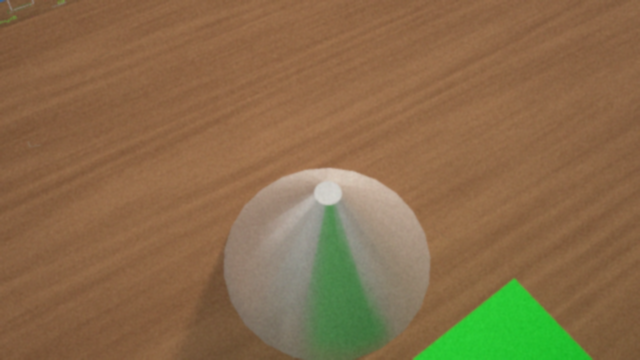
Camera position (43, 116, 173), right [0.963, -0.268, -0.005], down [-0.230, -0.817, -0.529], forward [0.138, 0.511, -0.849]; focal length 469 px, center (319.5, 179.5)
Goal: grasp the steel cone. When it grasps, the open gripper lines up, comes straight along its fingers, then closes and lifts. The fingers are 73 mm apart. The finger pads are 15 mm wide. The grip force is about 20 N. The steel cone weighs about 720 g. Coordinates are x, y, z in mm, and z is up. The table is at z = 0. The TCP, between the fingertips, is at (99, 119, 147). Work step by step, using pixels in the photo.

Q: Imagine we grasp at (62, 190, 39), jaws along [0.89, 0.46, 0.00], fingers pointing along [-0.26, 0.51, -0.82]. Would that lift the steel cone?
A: Open fingertips: (227, 268) and (391, 136)
Their height above the table: 39 mm
Way in: clear.
The fingers overlap it by 13 mm from their tips.
They meet a corner or a slope.
That's too steep for friction to hold.
Answer: No
